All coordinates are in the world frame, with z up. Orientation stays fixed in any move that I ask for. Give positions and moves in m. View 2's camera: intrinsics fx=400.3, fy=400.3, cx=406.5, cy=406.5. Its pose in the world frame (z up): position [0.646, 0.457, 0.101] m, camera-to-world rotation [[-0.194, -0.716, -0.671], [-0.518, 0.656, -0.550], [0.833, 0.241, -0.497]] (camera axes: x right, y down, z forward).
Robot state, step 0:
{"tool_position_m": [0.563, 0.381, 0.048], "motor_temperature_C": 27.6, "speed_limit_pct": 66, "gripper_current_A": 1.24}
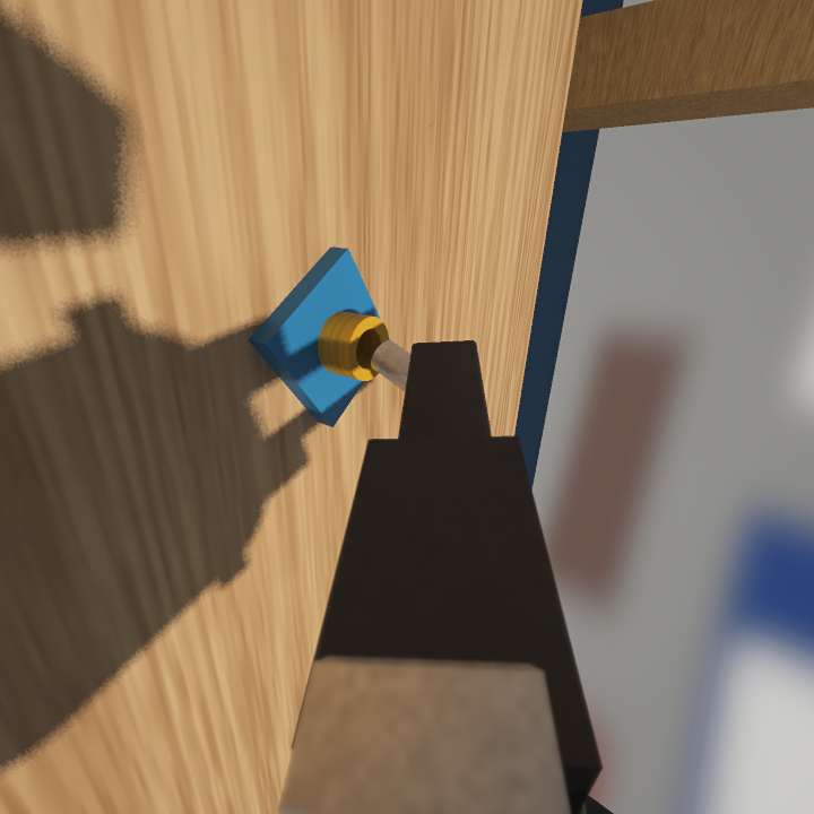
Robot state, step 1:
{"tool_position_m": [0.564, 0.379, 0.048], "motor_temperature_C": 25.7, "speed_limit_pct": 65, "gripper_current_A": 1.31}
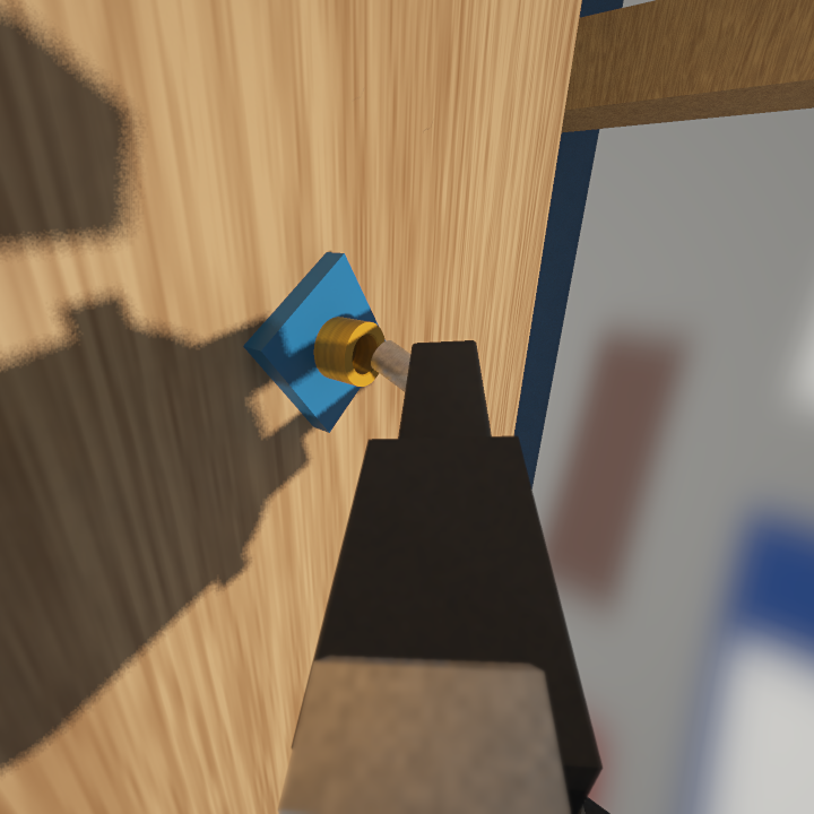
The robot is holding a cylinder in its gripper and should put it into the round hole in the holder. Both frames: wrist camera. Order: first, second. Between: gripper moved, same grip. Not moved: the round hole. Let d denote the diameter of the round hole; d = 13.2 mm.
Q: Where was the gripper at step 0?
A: [0.563, 0.381, 0.048]
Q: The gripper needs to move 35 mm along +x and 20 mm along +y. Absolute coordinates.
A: [0.599, 0.399, 0.048]
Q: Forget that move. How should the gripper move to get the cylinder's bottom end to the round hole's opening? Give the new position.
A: [0.564, 0.381, 0.043]
